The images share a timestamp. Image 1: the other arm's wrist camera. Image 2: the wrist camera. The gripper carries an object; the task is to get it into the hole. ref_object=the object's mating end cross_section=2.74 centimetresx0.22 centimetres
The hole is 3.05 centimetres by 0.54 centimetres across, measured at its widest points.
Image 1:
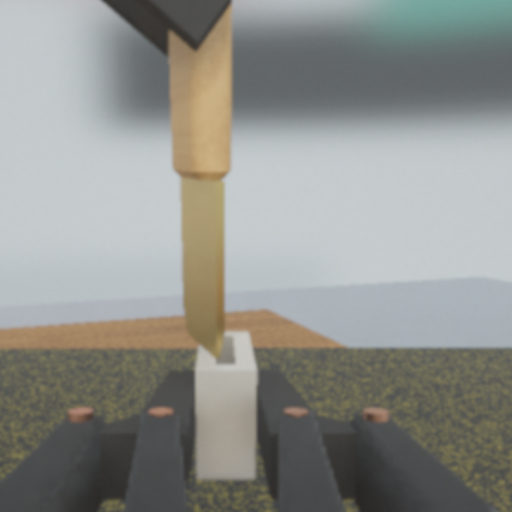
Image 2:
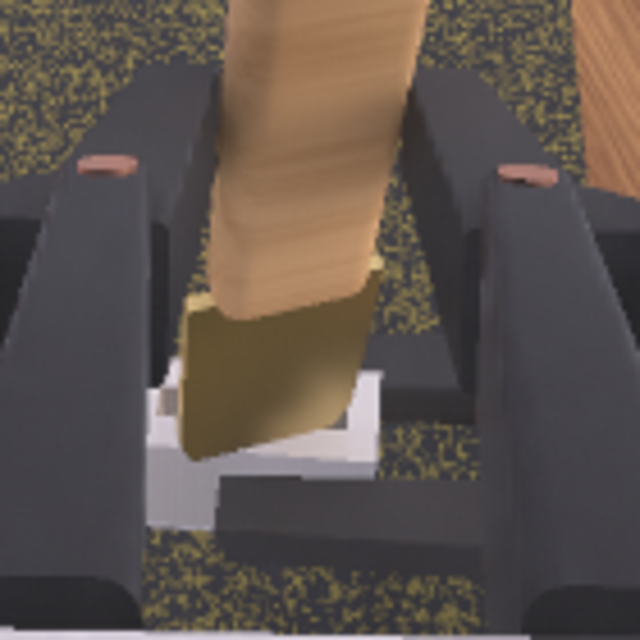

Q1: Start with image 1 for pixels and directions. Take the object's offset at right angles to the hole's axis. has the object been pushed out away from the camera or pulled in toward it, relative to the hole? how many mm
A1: pulled in toward the camera, 2.0 mm

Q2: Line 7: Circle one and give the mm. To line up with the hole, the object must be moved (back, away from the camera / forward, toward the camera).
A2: Back, away from the camera, 2.0 mm

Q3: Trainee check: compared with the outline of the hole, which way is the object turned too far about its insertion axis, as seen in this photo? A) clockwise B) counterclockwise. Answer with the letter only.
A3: B

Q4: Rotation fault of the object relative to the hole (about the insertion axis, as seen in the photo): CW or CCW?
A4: CCW

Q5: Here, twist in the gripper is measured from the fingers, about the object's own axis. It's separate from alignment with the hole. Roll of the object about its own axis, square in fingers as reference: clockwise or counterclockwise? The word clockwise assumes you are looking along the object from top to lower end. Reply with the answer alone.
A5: counterclockwise

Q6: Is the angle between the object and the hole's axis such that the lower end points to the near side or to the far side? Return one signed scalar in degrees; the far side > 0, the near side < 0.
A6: 4

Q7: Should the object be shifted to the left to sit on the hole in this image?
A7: No

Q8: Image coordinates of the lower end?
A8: (202, 345)

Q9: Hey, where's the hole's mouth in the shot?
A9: (225, 348)

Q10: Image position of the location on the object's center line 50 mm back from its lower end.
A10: (200, 160)

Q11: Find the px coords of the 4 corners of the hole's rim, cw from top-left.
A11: (216, 335), (233, 335), (236, 364), (215, 364)

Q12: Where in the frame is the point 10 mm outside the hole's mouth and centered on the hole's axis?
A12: (225, 314)

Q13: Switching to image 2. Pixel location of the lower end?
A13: (261, 441)

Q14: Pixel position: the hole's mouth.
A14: (252, 407)

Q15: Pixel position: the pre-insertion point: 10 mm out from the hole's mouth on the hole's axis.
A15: (252, 375)

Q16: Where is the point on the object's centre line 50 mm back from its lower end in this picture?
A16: (289, 264)

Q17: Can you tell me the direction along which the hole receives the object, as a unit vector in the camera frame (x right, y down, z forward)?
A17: [-0.02, 0.72, 0.70]

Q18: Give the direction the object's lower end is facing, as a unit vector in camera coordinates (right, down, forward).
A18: [-0.10, 0.71, 0.70]

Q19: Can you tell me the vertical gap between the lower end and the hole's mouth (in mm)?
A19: 1.6 mm

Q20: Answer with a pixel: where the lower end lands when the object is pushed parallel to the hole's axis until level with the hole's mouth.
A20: (261, 446)

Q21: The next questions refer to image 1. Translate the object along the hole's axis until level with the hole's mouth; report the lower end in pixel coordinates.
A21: (202, 350)
